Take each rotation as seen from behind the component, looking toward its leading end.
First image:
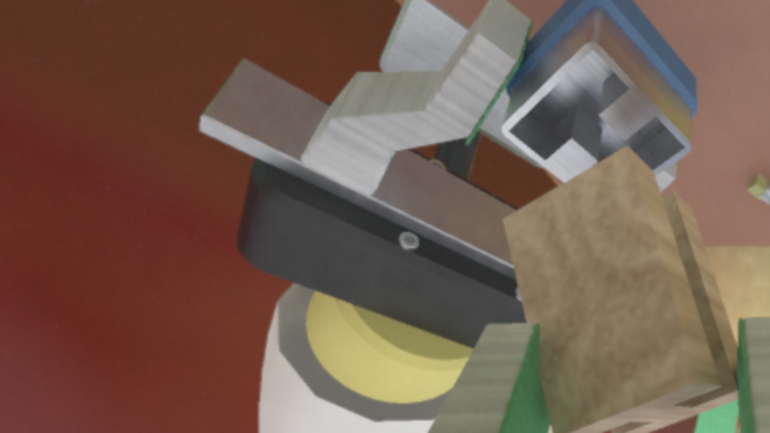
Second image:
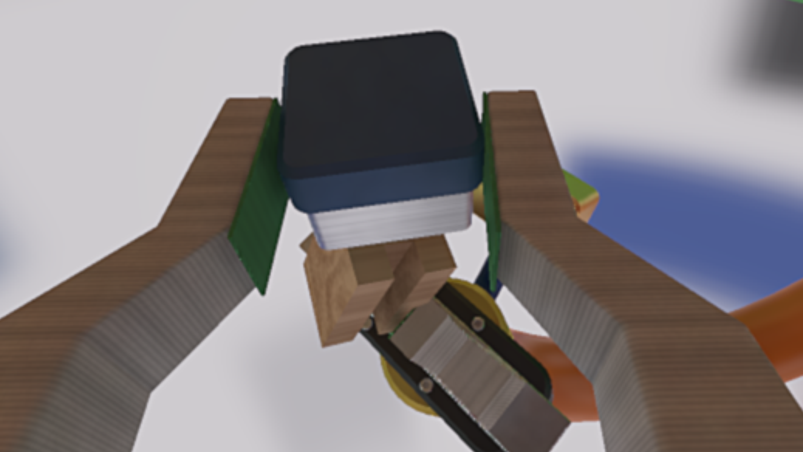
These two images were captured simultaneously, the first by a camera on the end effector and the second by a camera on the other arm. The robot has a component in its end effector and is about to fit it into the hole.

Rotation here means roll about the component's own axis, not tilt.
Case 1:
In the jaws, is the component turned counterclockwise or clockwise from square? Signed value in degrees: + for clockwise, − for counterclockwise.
-22
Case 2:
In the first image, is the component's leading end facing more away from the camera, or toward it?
Away
